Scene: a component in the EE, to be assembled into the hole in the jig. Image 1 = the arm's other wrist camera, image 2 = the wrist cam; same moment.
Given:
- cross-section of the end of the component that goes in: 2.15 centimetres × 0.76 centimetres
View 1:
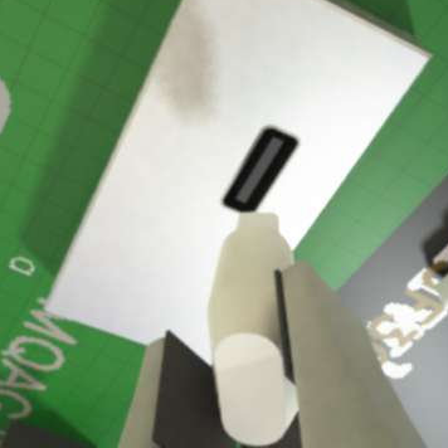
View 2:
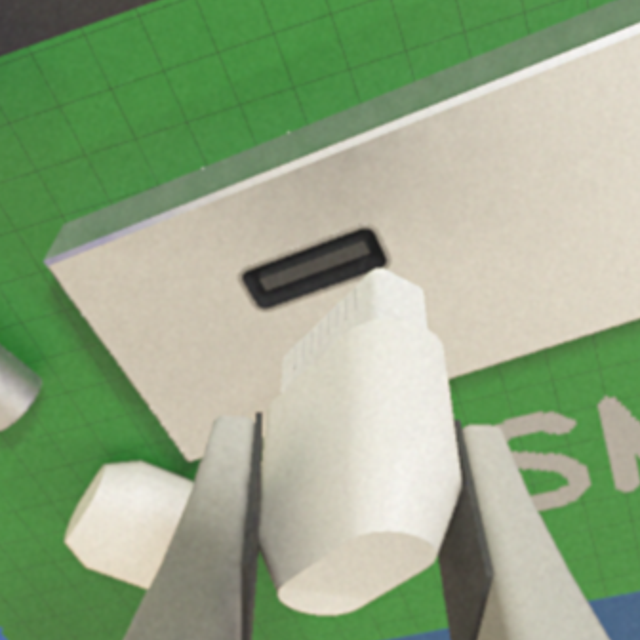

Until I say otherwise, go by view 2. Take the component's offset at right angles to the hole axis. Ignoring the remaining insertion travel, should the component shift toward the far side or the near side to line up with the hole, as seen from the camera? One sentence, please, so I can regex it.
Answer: It should shift toward the far side.
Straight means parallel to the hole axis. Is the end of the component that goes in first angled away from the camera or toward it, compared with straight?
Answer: toward
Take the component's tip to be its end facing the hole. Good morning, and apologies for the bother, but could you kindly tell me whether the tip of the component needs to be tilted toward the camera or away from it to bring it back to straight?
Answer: Away
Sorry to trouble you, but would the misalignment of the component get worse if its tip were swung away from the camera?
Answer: No
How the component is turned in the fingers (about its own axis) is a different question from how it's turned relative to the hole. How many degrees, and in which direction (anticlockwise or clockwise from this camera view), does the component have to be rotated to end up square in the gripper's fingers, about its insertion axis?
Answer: 31°, anticlockwise
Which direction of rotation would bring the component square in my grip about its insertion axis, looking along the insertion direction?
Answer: Counterclockwise
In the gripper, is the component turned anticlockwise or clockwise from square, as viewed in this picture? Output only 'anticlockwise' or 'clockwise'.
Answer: clockwise
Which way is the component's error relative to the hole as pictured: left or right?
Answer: Right
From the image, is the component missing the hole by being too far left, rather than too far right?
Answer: No
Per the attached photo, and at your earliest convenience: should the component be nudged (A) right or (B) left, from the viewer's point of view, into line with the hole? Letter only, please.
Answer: B
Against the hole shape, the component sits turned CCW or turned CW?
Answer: CCW
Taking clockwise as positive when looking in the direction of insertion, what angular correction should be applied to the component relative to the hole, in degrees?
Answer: 32°
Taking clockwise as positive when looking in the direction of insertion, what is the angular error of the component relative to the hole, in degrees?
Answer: -32°
